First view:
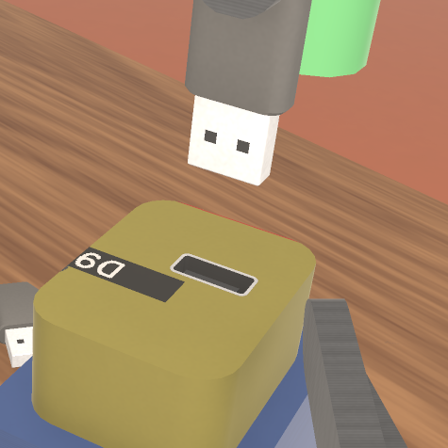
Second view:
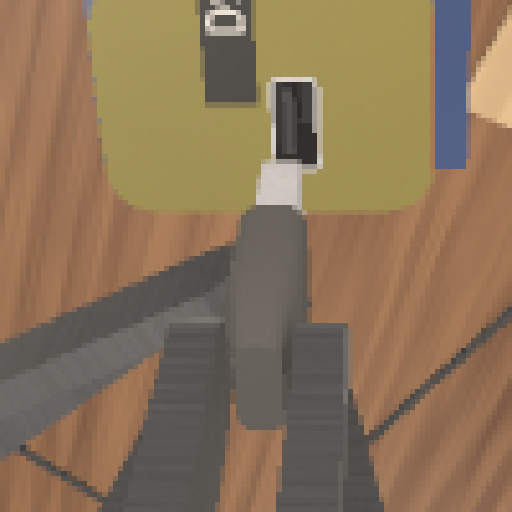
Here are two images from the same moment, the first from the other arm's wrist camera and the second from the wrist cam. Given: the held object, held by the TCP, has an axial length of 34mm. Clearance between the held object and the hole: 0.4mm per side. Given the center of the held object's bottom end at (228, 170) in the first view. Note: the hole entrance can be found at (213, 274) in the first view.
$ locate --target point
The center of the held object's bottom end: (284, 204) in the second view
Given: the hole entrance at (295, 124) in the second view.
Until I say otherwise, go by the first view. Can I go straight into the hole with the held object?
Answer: Yes. It's lined up and straight, so push it straight in.
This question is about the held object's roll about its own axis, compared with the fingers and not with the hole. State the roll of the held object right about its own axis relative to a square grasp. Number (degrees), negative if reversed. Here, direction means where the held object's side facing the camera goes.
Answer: 0
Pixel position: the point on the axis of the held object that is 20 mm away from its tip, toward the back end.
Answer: (245, 44)
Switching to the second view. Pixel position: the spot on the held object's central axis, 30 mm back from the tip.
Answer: (262, 365)
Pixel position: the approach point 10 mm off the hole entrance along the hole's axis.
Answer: (289, 164)
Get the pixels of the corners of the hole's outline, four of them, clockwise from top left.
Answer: (272, 81), (314, 80), (317, 167), (277, 167)
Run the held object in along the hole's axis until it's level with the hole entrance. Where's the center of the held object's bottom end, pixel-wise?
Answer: (295, 124)
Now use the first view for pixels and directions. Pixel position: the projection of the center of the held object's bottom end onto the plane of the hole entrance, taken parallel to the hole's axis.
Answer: (213, 274)
